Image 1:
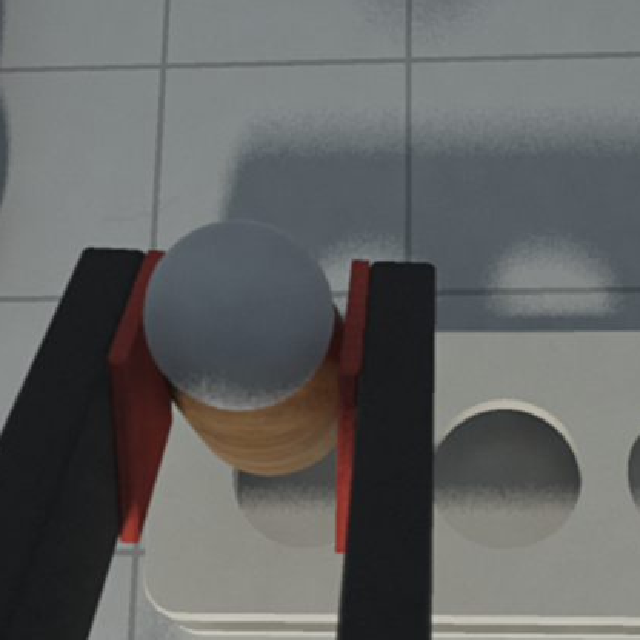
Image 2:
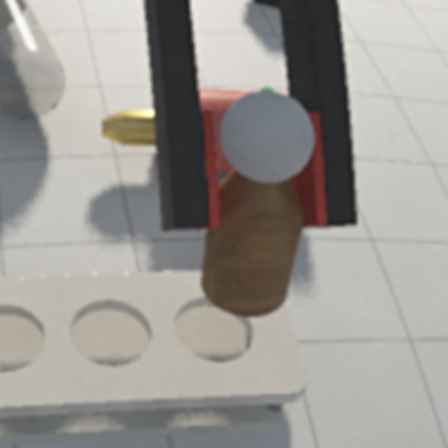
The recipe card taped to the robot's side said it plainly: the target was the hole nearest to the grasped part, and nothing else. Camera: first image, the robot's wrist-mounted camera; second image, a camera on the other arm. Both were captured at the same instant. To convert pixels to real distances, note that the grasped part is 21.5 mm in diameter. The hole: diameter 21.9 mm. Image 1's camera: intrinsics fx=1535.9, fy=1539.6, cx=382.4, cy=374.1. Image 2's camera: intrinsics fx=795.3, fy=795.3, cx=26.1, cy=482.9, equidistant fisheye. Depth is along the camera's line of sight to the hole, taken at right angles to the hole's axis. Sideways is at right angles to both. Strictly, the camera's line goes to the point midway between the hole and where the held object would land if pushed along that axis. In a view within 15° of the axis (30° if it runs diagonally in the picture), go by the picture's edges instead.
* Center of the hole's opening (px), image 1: [308, 473]
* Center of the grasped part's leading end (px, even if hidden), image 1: [271, 393]
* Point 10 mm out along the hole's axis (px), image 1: [300, 455]
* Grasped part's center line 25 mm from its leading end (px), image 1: [255, 353]
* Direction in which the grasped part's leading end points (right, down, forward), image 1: [0.00, 0.19, 0.98]
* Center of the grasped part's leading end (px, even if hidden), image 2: [244, 286]
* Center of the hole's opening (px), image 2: [214, 328]
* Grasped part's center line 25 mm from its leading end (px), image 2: [256, 207]
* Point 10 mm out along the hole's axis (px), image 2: [221, 305]
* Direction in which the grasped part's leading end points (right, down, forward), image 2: [0.09, 0.52, 0.85]
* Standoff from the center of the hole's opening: 23.6 mm
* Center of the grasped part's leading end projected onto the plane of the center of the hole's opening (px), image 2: [225, 342]
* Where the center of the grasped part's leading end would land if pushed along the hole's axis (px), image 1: [293, 441]
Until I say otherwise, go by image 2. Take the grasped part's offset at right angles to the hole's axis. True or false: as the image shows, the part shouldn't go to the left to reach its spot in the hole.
False
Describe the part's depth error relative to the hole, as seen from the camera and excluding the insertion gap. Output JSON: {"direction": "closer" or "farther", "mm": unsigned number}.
{"direction": "closer", "mm": 3.3}
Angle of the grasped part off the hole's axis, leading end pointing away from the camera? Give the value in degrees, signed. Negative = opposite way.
-4
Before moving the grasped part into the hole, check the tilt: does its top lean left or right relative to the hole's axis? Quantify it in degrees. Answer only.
6° left
